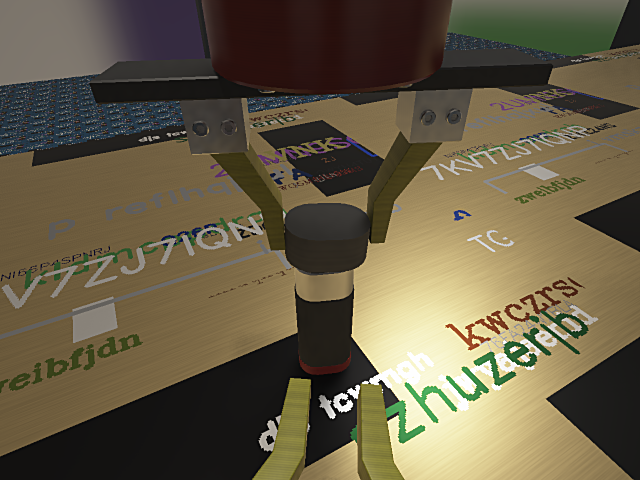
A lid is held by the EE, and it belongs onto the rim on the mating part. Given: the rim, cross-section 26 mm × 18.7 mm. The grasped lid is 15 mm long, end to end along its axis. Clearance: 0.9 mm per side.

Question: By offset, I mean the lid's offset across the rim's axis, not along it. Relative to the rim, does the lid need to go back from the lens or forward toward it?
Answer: Back from the lens, 6.6 mm.
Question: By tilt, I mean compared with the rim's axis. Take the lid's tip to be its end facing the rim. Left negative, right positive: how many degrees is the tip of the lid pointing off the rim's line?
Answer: -3°
